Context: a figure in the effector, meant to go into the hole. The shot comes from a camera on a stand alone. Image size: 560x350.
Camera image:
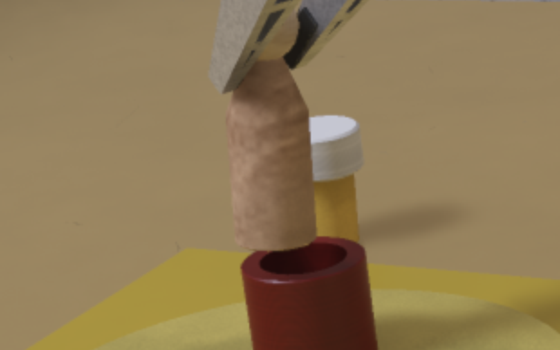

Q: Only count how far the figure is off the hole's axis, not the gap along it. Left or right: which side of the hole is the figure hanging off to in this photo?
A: left
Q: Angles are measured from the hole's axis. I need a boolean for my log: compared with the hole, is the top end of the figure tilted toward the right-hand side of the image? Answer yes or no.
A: yes
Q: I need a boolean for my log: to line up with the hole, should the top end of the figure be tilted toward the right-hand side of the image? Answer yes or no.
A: no
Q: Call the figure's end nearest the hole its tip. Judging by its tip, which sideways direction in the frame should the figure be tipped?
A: Right
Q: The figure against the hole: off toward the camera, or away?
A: toward the camera
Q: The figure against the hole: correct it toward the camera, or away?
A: away
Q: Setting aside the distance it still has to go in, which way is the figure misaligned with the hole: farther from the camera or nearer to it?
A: Nearer
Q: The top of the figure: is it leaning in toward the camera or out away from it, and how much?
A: Out away from the camera, 3 degrees
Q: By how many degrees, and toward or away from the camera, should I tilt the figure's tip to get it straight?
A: 3 degrees, away from the camera.
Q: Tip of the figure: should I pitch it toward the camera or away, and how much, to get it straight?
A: Away, 3°
